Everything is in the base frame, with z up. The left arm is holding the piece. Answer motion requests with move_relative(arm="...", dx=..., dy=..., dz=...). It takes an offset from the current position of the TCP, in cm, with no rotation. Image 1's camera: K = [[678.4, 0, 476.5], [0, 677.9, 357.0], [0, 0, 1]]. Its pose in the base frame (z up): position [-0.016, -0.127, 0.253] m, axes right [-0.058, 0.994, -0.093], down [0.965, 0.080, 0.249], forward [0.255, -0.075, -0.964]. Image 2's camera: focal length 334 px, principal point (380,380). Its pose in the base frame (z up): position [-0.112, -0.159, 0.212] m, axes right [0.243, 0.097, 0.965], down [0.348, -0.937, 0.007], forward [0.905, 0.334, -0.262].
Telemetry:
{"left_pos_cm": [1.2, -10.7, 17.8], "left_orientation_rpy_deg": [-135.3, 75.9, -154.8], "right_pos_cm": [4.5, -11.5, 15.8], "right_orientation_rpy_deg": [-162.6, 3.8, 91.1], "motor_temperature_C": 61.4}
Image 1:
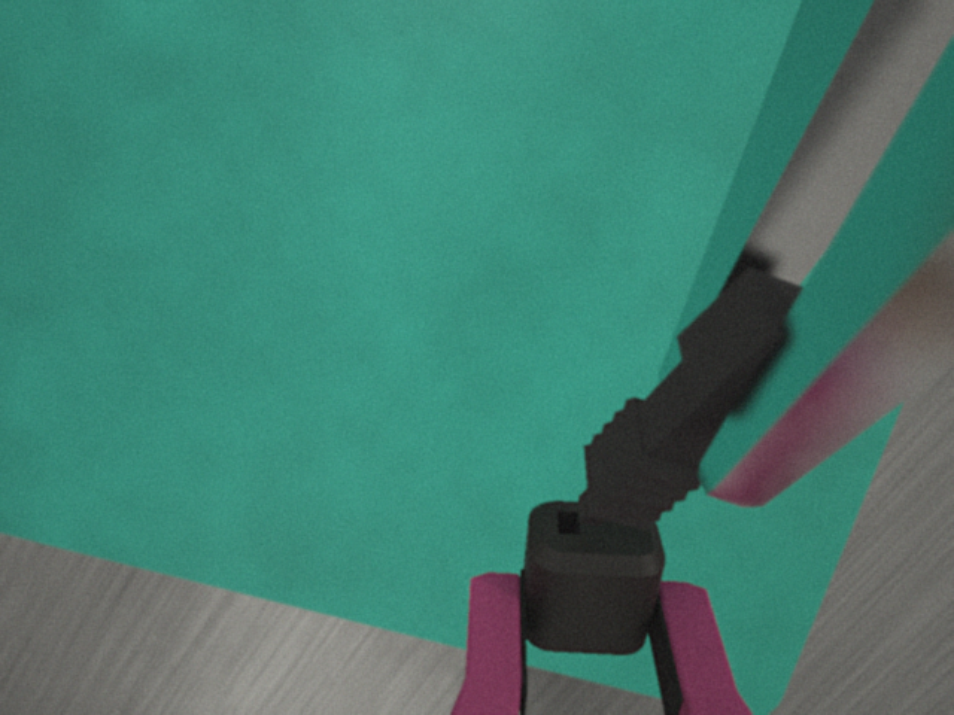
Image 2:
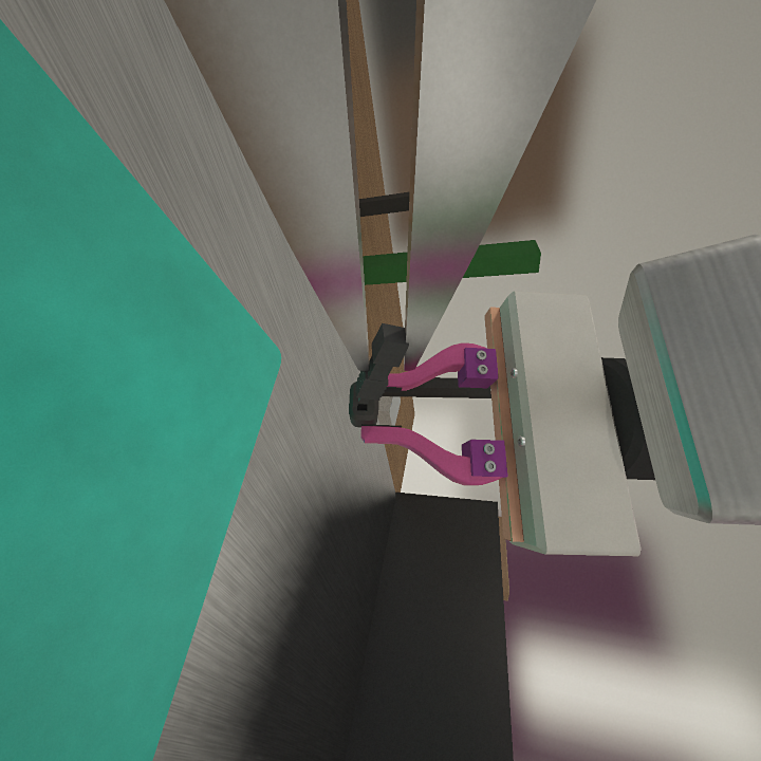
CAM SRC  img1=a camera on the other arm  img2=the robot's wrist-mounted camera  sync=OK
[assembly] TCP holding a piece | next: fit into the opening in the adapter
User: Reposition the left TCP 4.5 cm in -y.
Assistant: move_relative(arm="left", dx=0.0, dy=-4.5, dz=0.0)
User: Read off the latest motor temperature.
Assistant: 61.4 C
